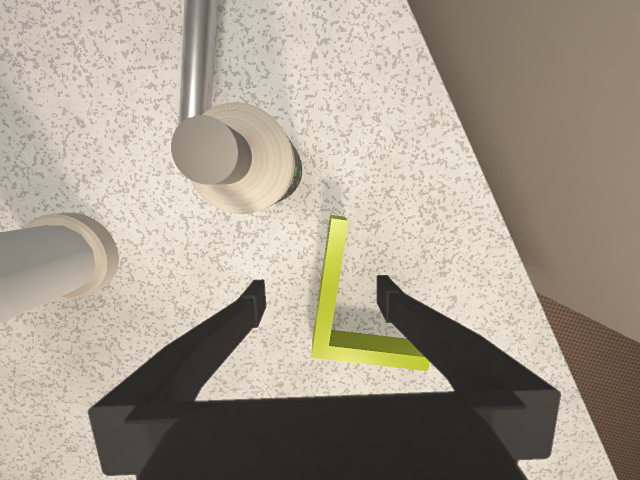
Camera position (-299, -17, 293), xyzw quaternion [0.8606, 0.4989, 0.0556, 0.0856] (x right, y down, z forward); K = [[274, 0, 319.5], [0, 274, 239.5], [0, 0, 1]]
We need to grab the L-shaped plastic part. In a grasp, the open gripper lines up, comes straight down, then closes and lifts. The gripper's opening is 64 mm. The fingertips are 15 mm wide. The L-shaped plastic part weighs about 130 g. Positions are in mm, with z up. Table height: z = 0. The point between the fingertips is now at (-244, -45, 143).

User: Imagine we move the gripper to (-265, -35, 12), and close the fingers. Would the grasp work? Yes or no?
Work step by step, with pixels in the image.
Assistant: Open fingertips: (287, 221) and (349, 219)
Their height above the table: 12 mm
Way in: clear.
The fingers overlap it by 22 mm from their tips.
Width at the pads: 16 mm
Once gripped, the pads press on it head-on.
Weight: about 130 g
Center of mass: (349, 314), 103 mm horizontally from the middle of where it's gripped
The pads can hold that.
Answer: Yes
